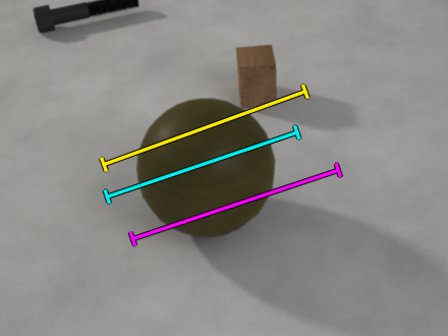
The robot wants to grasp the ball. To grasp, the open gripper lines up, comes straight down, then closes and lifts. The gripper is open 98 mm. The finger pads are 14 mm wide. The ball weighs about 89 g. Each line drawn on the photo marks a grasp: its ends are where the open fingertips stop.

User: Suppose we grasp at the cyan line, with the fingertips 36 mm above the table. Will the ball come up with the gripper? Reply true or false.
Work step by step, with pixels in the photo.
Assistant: Open fingertips: (107, 196) and (296, 132)
Way in: clear.
The fingers overlap it by 29 mm from their tips.
Width at the pads: 64 mm
Once gripped, the pads press on it about 10° from head-on.
Weight: about 89 g
Center of mass: (206, 167), 1 mm horizontally from the middle of where it's gripped
The pads can hold that.
Answer: true
